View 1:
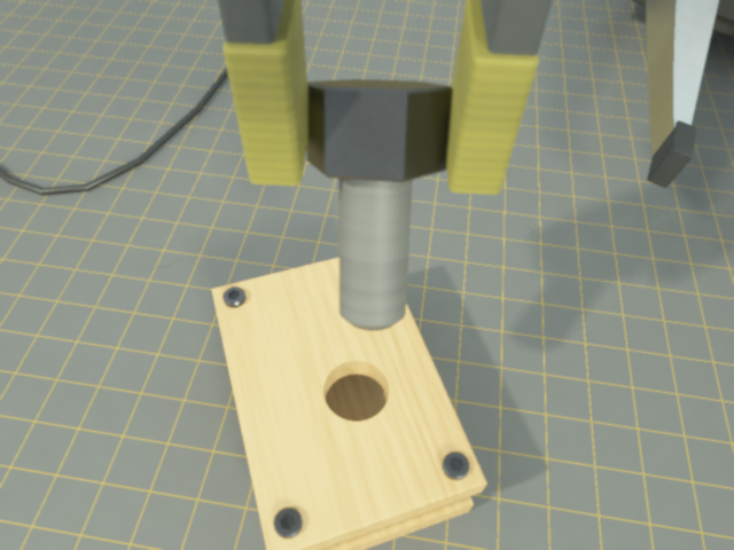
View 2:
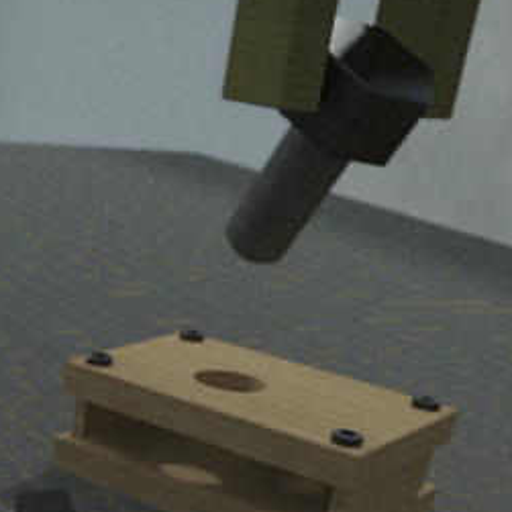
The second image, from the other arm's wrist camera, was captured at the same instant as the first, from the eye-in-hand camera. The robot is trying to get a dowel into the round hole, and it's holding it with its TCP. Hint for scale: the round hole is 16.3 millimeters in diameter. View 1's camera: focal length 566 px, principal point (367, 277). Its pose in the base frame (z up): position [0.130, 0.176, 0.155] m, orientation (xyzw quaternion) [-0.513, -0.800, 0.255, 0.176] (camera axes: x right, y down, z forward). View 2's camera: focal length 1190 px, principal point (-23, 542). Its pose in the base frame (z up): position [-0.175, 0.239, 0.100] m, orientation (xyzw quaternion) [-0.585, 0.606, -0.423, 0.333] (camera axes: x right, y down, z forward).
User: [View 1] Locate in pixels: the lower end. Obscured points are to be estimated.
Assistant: (372, 320)
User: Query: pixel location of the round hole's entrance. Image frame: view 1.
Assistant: (356, 390)
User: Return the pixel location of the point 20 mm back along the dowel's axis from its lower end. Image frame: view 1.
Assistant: (374, 227)
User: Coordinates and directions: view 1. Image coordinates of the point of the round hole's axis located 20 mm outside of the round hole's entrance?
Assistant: (356, 350)
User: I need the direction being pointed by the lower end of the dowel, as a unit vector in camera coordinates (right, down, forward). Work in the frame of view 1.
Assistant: [-0.02, 0.92, 0.38]
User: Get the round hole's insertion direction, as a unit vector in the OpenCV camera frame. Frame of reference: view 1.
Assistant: [-0.02, 0.59, 0.81]
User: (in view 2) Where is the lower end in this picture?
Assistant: (249, 247)
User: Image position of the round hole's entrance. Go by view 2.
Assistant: (229, 381)
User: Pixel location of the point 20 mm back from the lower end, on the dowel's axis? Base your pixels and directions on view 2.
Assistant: (300, 172)
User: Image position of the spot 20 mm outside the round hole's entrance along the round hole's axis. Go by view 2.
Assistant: (246, 292)
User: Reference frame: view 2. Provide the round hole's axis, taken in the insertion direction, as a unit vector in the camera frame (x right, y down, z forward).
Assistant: [-0.09, 0.90, 0.42]
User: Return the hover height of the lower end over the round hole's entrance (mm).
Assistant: 30.1
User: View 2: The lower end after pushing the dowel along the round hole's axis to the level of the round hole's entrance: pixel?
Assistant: (224, 384)
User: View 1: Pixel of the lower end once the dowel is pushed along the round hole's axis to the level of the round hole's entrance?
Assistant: (368, 383)
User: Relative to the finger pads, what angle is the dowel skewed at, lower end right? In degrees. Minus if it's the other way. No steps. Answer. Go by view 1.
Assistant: 1
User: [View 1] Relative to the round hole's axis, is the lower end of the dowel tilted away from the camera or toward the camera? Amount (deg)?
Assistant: 31° toward
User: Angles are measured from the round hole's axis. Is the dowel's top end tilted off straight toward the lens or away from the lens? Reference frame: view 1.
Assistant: Away from the lens, 31 degrees.
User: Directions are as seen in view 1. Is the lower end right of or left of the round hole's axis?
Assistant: right
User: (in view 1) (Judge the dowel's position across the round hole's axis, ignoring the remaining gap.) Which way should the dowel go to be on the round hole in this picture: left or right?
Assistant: left
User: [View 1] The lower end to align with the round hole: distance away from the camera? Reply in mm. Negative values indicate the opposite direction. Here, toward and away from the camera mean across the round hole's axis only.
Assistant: -1.8
